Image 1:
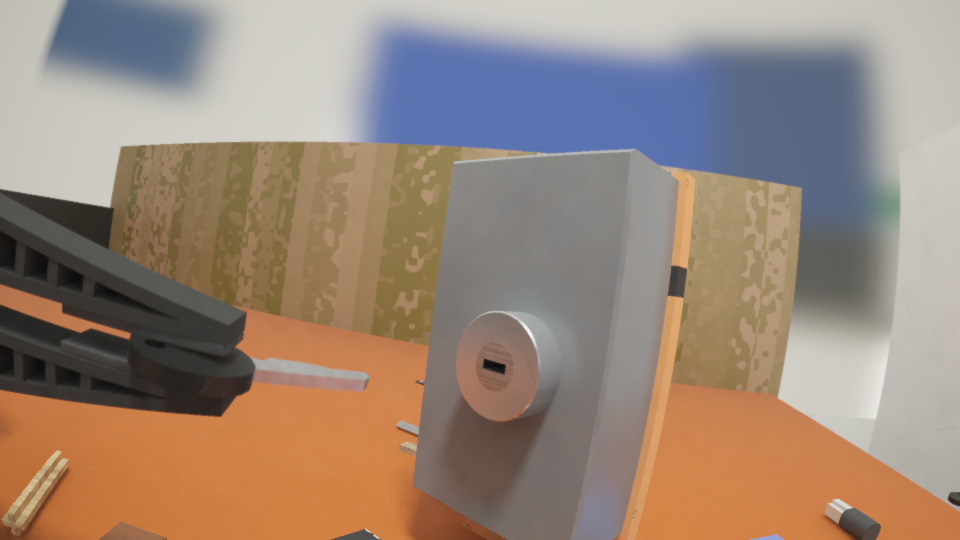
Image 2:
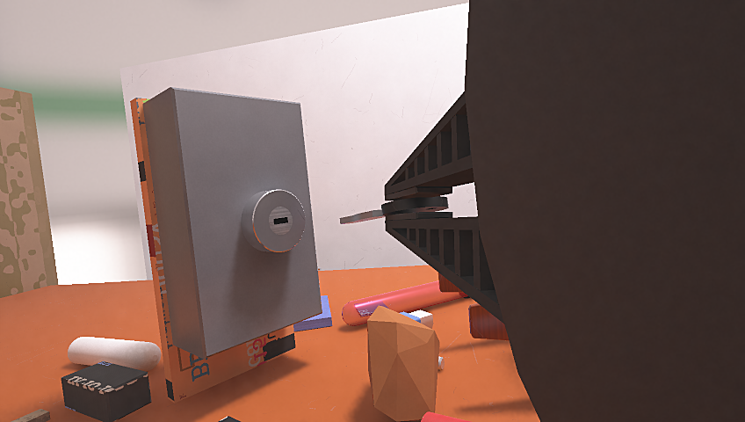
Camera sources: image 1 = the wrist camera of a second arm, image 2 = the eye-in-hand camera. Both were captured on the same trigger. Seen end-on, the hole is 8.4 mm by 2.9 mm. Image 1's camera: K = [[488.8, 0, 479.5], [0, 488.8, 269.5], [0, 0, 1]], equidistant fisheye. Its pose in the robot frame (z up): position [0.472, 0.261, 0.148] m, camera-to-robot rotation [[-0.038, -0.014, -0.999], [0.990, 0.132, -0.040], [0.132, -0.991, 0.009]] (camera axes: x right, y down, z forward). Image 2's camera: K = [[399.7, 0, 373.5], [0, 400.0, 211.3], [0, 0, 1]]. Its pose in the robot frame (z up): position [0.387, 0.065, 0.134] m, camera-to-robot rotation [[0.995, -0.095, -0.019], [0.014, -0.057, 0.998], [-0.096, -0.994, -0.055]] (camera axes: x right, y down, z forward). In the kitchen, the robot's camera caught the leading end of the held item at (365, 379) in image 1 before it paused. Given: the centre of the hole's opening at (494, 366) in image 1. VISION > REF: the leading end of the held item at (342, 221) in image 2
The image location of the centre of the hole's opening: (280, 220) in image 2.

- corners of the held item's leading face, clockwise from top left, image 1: (364, 372), (369, 376), (366, 387), (361, 383)
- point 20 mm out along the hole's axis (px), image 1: (441, 370)
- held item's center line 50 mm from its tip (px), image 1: (133, 350)
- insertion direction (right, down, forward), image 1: [0.68, 0.10, 0.73]
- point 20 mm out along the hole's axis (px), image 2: (306, 220)
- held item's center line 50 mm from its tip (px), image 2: (439, 201)
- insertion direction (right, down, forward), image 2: [-0.74, 0.03, 0.67]
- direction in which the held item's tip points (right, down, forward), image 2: [-0.73, 0.15, 0.67]
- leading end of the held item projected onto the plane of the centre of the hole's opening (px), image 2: (282, 222)
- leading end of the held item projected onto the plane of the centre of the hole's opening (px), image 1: (496, 370)
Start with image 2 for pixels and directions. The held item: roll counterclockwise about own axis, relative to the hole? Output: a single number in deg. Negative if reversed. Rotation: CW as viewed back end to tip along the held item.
-7
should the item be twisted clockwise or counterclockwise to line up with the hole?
counterclockwise
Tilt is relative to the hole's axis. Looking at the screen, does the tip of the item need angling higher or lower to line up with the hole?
Higher
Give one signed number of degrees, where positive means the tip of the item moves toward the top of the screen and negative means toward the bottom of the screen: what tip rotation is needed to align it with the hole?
7
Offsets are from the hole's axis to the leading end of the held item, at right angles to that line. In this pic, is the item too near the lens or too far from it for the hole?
Too far
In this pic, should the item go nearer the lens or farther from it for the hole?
Nearer
